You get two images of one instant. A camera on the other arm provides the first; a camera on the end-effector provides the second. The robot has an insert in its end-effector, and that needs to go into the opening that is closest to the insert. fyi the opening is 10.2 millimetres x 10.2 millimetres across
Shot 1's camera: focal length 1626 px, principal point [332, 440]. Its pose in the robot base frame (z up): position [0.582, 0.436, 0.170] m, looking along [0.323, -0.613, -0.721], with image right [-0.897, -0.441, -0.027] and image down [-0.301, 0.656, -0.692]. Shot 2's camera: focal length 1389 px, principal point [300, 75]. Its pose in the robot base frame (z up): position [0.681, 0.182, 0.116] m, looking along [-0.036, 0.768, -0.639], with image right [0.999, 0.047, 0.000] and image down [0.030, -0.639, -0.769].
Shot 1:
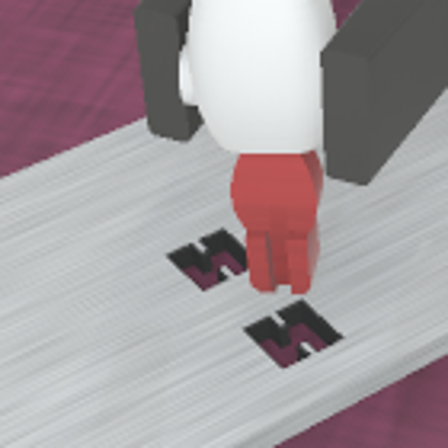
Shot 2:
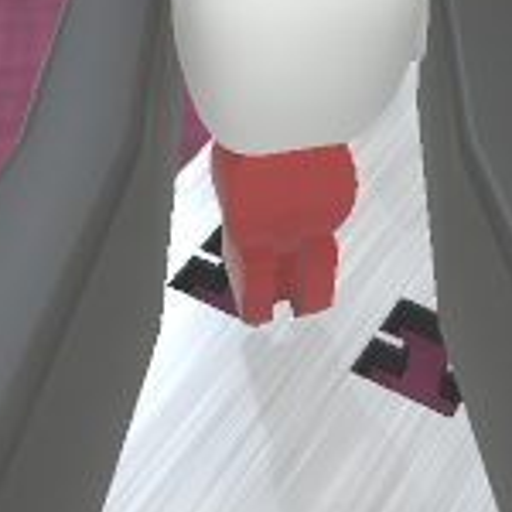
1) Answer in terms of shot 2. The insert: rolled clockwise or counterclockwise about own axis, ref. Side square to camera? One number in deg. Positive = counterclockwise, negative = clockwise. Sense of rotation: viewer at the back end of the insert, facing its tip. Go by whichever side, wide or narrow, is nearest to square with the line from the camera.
18
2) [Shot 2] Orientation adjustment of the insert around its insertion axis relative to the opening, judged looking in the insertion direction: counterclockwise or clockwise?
counterclockwise
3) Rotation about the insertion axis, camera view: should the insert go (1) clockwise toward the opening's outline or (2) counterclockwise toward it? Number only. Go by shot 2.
2
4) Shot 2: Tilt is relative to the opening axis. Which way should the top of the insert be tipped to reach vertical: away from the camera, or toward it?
away
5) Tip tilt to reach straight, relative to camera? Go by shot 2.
3° toward the camera.
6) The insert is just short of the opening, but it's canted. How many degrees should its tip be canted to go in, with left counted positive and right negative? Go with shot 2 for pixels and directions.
-3°
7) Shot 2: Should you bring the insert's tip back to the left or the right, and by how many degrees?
The right, 3°
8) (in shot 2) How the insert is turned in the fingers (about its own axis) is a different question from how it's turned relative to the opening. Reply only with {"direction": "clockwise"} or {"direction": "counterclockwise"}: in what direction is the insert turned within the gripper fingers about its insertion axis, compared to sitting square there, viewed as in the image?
{"direction": "counterclockwise"}
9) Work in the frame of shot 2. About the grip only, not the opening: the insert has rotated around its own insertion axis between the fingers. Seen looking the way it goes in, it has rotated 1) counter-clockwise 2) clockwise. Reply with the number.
1
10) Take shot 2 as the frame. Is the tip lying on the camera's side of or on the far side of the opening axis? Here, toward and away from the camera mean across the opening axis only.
camera's side
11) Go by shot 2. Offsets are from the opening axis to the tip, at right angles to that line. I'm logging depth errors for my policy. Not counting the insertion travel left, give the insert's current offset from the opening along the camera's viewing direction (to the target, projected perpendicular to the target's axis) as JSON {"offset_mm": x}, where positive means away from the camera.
{"offset_mm": -6.7}
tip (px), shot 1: [286, 280]
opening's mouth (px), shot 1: [292, 333]
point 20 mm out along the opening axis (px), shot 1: [286, 226]
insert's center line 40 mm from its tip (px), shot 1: [262, 38]
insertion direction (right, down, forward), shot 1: [0.03, 0.69, 0.72]
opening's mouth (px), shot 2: [240, 271]
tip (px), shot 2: [274, 293]
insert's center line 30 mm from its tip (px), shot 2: [290, 68]
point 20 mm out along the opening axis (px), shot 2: [234, 128]
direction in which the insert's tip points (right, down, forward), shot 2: [-0.06, 0.74, 0.67]
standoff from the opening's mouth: 3.9 mm
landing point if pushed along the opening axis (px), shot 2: [275, 319]
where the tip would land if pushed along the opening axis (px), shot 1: [288, 300]
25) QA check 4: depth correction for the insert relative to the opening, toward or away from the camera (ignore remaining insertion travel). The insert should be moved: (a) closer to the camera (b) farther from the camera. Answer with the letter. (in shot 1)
a
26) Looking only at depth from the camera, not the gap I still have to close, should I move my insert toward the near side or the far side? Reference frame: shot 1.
Toward the near side.
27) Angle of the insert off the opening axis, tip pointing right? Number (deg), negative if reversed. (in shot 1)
2
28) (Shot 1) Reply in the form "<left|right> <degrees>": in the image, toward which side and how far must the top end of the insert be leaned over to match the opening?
right 2
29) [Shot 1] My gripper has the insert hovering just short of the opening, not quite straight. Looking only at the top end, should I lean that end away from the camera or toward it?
Toward the camera.
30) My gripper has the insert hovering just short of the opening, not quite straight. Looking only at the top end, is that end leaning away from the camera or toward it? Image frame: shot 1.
Away from the camera.
